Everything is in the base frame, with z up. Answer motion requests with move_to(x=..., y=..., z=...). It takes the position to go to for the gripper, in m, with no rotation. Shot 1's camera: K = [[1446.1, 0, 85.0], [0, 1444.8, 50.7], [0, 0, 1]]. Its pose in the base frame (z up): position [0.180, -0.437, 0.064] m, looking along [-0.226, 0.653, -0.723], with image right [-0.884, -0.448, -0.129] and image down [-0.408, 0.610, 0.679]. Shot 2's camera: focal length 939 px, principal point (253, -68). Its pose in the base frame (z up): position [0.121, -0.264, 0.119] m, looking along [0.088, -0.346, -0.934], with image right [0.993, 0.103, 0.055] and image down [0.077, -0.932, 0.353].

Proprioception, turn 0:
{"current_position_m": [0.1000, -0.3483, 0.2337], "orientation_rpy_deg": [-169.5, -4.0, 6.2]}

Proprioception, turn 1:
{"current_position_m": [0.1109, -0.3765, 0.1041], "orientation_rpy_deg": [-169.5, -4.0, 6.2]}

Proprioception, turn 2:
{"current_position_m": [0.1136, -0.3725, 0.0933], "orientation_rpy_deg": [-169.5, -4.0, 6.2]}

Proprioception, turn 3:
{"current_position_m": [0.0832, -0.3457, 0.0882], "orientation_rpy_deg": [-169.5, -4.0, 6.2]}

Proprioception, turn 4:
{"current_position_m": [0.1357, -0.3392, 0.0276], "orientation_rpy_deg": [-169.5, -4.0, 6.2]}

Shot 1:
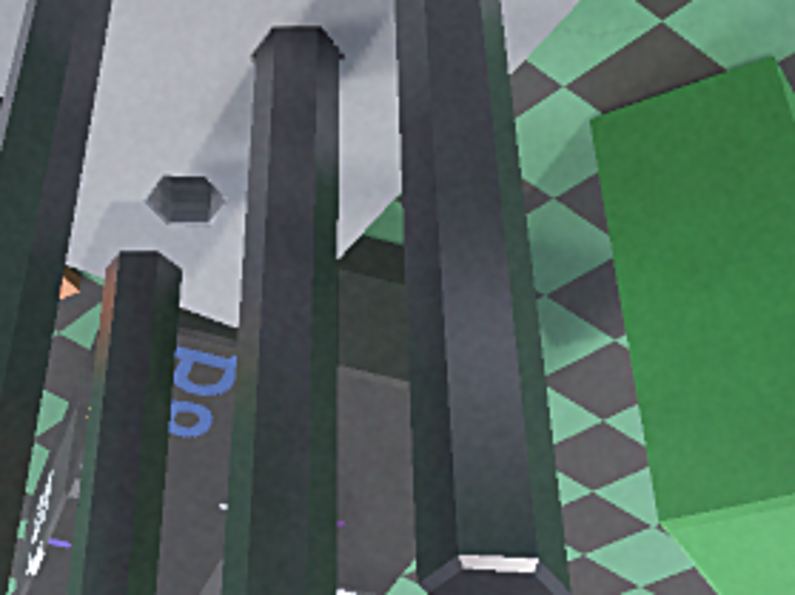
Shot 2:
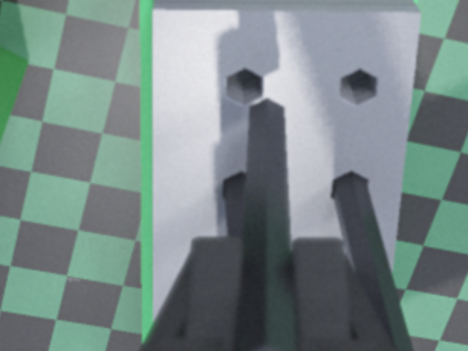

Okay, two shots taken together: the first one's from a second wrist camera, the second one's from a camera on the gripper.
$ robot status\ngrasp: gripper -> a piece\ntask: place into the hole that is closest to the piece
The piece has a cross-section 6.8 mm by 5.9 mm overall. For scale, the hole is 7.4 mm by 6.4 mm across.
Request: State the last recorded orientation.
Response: [-169.5, -4.0, 6.2]

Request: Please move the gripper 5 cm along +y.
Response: move_to(x=0.1357, y=-0.2892, z=0.0276)
